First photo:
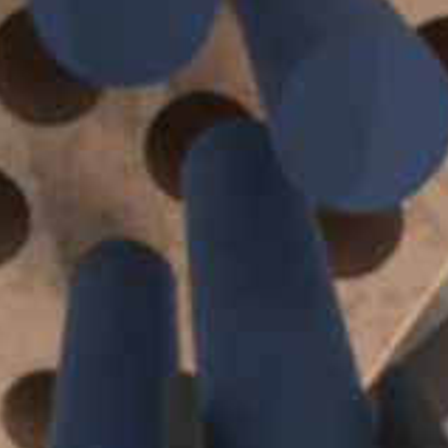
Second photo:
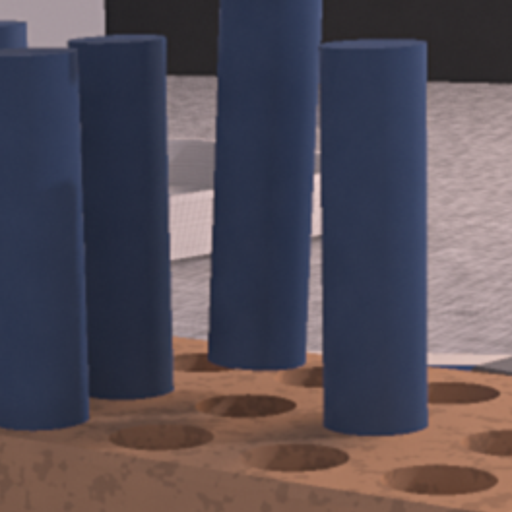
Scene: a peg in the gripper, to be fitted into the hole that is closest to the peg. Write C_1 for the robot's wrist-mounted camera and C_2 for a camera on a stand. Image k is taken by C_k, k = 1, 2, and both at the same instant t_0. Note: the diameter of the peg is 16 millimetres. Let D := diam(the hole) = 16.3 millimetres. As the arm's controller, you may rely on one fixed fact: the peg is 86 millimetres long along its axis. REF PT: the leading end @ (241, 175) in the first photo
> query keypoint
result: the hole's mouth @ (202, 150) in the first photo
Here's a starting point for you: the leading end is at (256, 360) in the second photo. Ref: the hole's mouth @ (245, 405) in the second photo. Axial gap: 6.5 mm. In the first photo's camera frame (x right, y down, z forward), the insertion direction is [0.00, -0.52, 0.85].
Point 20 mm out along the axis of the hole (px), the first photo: (209, 201)
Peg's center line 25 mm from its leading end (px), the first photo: (255, 258)
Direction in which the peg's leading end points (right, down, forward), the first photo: [0.00, -0.57, 0.82]
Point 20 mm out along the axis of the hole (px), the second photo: (243, 284)
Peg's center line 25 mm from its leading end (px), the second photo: (262, 208)
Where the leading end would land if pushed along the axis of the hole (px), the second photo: (257, 398)
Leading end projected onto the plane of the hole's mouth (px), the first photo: (237, 160)

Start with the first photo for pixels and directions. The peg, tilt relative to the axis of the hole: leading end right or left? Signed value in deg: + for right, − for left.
+1

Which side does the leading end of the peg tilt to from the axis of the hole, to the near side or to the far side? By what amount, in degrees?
Near side, 3°

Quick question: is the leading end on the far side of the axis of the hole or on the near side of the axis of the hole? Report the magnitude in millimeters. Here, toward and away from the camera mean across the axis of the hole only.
Far side, 2 mm

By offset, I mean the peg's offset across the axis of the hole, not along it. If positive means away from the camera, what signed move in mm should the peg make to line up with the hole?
-2 mm

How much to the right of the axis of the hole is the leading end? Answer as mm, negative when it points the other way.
+5

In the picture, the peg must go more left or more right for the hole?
More left
